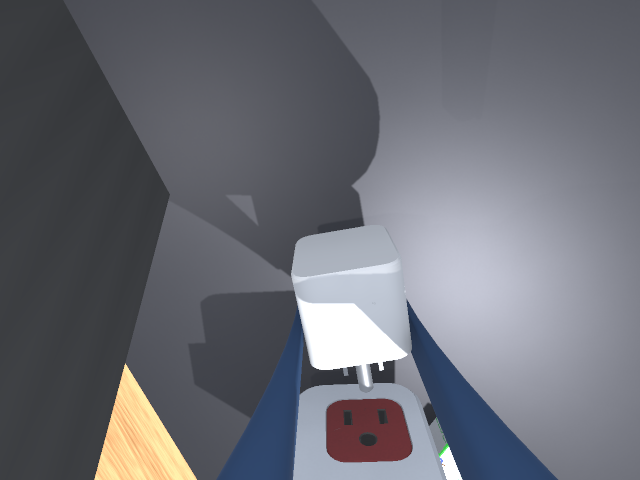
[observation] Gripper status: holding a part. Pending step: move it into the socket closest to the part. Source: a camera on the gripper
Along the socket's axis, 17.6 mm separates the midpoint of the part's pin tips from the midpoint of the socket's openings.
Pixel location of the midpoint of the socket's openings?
(366, 426)

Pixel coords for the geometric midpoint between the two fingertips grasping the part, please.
(352, 308)

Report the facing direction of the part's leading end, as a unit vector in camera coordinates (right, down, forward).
[0.17, 0.93, 0.32]

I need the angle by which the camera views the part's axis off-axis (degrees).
52

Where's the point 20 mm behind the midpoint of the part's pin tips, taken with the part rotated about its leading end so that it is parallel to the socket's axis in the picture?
(363, 326)

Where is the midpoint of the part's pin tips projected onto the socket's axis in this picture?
(365, 383)

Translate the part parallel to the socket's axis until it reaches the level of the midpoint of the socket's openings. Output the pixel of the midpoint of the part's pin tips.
(365, 419)

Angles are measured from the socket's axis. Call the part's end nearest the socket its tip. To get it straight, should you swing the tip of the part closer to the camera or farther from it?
closer

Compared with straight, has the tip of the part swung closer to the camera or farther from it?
farther

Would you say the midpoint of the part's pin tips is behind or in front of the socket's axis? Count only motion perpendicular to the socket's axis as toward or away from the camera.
behind

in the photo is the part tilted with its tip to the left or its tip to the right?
right

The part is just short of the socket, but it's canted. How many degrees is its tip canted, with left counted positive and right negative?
-7°
